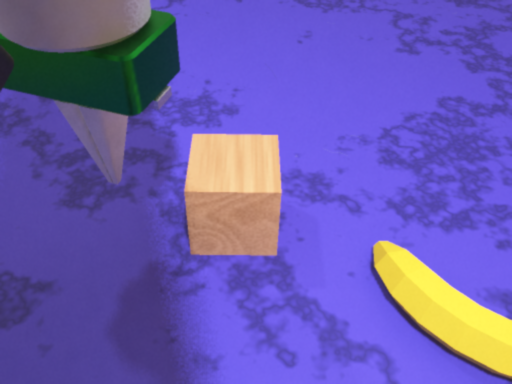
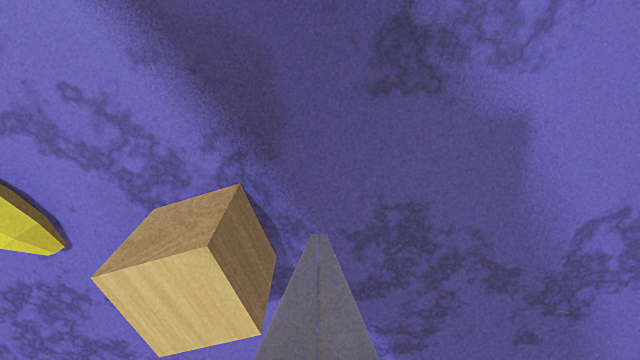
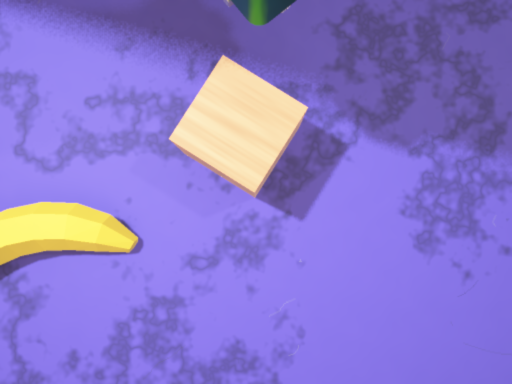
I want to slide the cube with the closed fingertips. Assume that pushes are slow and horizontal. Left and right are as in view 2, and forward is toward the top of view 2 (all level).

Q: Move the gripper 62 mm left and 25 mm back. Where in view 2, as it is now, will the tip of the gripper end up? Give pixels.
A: [189, 279]

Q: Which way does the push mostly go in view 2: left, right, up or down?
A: left

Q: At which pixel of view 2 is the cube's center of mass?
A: [201, 265]

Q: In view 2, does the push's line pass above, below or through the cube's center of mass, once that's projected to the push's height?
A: Above it

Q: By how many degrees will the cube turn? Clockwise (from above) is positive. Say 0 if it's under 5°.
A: -15

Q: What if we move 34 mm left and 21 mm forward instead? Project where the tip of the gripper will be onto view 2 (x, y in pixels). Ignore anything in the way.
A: [236, 196]

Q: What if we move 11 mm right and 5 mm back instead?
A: [342, 247]

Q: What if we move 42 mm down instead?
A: [319, 191]
